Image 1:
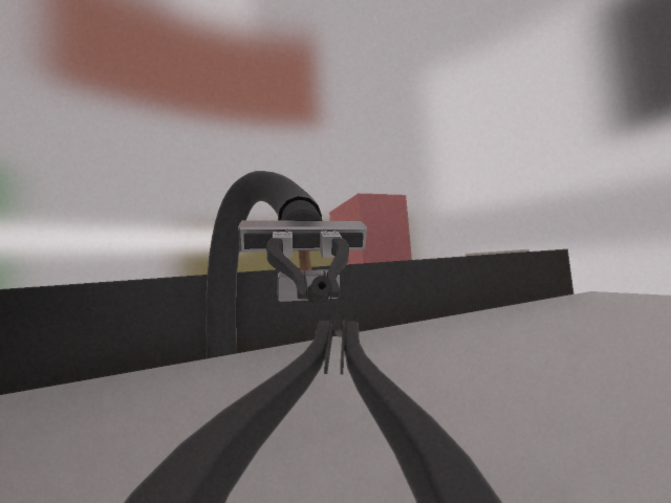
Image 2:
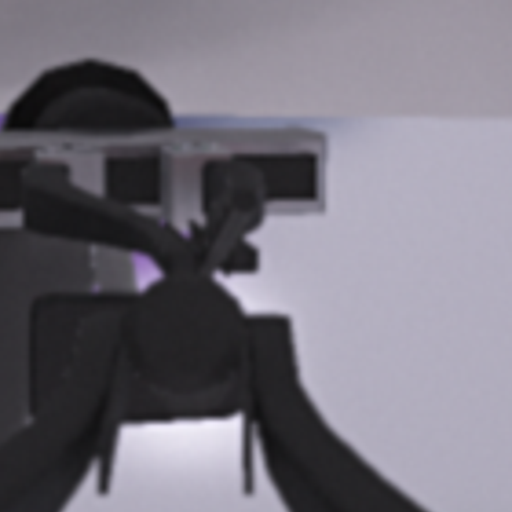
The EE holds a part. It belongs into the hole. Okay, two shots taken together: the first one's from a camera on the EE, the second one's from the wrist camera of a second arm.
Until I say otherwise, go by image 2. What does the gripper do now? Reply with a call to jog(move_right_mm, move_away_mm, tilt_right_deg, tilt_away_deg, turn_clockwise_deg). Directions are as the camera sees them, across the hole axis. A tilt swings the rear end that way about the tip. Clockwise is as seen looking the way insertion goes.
jog(-8.2, -25.9, 12, 1, 0)
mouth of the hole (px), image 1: (321, 285)
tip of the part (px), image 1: (339, 333)
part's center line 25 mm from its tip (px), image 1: (338, 328)
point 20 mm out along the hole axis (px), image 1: (326, 275)
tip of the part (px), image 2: (244, 200)
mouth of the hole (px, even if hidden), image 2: (190, 372)
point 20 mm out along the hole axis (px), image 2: (194, 400)
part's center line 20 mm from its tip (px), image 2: (218, 246)
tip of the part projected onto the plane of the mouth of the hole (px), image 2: (244, 197)
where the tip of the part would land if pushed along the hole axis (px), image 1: (339, 333)
